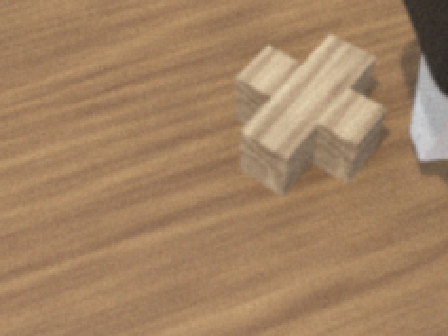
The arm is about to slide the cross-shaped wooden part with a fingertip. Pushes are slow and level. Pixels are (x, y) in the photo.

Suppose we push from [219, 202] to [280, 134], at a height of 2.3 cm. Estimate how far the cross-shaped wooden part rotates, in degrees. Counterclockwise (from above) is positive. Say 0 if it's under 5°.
0
